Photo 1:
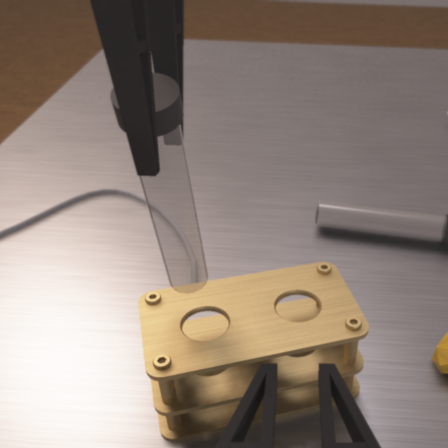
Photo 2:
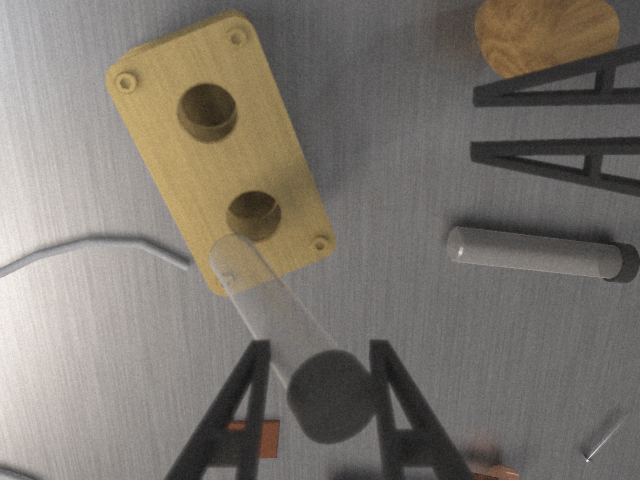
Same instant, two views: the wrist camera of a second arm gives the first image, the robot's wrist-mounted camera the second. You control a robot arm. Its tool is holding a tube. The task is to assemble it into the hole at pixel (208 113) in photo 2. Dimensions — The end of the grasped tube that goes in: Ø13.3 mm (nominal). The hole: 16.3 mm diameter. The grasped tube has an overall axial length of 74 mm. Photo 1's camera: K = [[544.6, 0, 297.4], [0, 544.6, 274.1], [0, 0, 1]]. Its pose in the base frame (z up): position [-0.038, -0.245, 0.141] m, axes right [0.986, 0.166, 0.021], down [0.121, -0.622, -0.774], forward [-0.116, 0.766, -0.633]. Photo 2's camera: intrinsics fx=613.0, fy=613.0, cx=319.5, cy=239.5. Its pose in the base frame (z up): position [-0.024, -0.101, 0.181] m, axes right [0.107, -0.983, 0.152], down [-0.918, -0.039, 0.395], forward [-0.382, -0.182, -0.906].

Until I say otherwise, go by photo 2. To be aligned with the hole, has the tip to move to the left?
Yes
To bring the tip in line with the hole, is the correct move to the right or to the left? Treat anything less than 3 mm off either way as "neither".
Left
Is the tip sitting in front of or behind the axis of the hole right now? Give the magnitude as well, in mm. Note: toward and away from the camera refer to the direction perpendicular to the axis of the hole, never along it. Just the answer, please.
Behind, 37 mm
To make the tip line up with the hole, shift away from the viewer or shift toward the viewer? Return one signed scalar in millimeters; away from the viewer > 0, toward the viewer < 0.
-37
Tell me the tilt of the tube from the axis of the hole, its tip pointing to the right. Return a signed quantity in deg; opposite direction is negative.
-14.1
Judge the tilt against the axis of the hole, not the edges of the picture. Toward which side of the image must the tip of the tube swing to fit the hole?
Right
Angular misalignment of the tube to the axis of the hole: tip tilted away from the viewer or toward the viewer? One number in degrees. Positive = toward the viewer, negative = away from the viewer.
-1.7
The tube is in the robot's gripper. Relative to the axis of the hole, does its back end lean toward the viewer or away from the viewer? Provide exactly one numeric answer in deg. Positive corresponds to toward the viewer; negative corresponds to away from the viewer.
1.7
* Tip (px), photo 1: (189, 279)
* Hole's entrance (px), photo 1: (297, 305)
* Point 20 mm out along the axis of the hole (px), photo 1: (299, 262)
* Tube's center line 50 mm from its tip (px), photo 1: (163, 170)
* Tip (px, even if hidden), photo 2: (231, 254)
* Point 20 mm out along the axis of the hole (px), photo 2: (207, 130)
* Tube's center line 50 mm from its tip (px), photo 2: (293, 340)
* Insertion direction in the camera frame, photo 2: [-0.15, -0.39, 0.91]
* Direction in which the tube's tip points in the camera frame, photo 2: [-0.39, -0.35, 0.85]
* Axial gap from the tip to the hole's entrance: 13 mm
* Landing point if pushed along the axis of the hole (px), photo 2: (230, 236)
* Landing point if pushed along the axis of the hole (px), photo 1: (192, 307)
